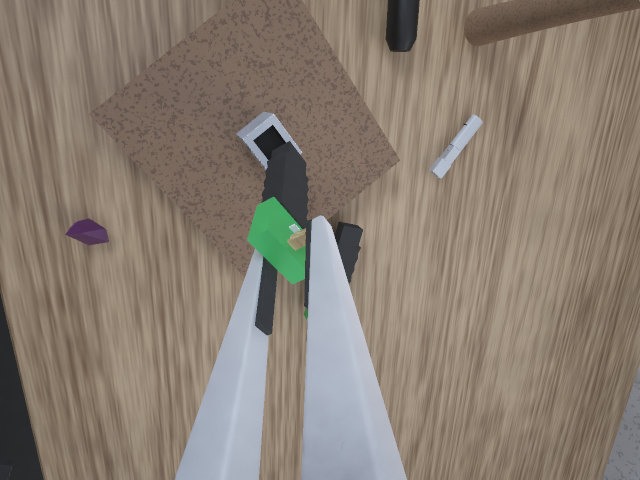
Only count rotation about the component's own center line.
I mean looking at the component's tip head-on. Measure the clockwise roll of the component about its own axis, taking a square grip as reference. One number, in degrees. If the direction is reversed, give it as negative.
0
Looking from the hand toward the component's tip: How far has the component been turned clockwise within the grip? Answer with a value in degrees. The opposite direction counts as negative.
0
